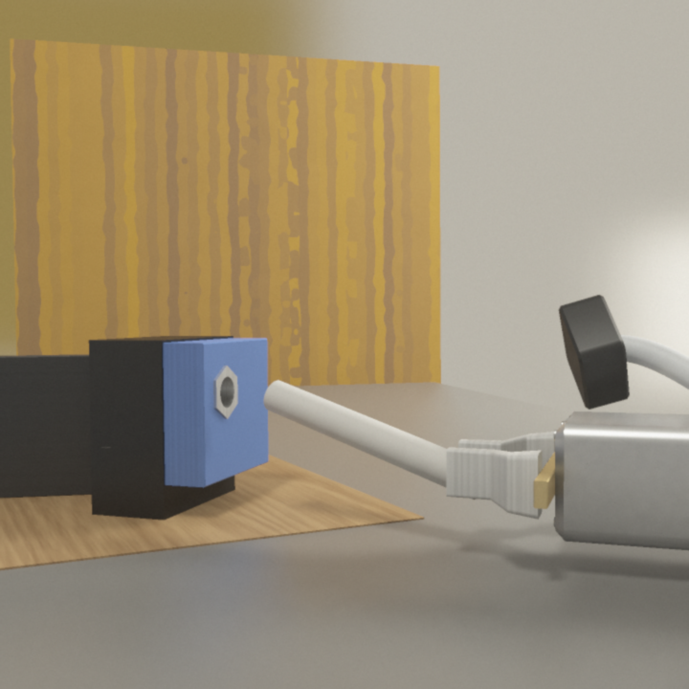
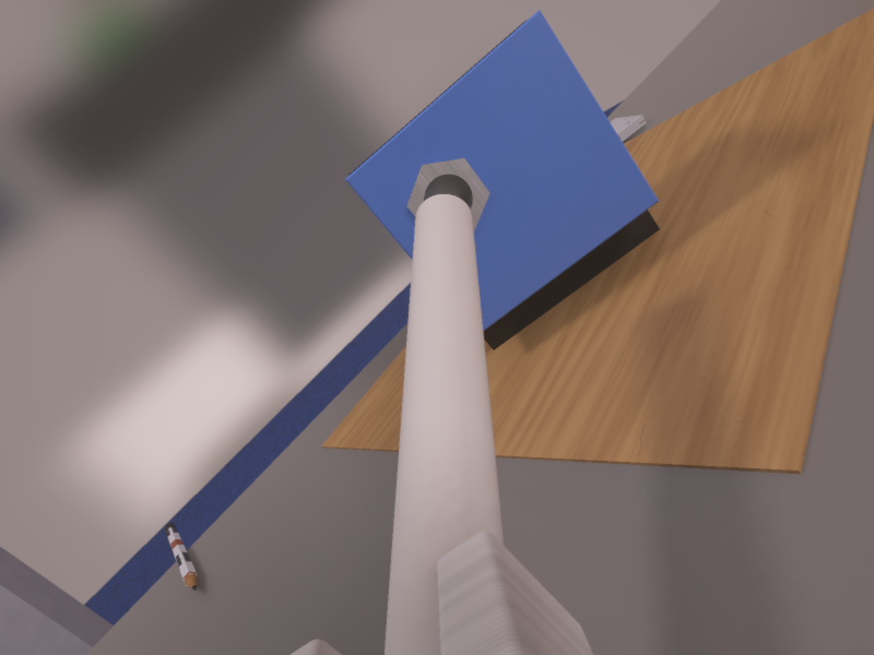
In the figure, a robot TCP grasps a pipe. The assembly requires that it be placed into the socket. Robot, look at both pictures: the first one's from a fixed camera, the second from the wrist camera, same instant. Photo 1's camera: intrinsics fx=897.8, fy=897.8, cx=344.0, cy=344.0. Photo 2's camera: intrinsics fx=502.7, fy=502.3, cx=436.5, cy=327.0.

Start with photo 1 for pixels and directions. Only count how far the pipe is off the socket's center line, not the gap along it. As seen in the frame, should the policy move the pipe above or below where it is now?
Above
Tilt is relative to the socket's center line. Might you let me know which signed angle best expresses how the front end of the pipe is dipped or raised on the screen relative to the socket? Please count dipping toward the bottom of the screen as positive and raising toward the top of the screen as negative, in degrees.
-17°
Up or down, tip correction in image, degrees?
Down 17°
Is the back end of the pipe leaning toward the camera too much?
Yes
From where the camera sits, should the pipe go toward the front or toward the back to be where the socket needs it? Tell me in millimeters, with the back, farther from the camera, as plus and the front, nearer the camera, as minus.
+4.2 mm
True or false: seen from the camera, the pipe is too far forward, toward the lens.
True
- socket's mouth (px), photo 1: (227, 392)
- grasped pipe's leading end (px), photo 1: (274, 395)
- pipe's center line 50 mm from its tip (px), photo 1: (344, 425)
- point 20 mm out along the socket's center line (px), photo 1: (258, 393)
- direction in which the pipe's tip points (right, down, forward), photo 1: [-0.80, -0.29, 0.53]
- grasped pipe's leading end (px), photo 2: (443, 220)
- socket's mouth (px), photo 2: (448, 199)
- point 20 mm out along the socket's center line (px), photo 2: (451, 205)
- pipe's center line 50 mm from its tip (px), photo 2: (445, 324)
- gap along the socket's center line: 31.8 mm
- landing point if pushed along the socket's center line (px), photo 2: (440, 208)
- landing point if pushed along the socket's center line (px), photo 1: (224, 394)
